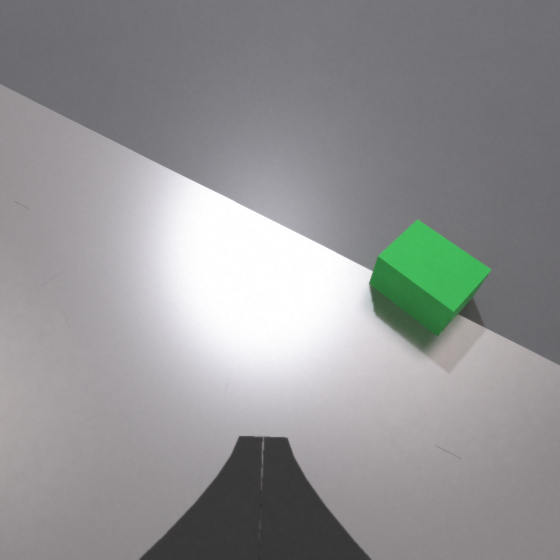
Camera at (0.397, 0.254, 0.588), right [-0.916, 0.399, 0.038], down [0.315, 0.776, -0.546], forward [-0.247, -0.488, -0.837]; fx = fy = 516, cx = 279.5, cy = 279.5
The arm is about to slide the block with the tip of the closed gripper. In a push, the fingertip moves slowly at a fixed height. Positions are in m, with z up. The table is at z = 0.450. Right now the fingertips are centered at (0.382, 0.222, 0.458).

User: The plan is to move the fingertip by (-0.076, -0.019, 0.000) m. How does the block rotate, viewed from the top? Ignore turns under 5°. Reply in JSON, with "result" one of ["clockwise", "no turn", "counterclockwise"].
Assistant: {"result": "counterclockwise"}

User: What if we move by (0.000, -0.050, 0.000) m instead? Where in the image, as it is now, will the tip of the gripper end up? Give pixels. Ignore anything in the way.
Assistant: (198, 287)

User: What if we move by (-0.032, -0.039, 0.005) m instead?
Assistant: (312, 273)

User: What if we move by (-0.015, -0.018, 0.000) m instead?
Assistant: (286, 360)
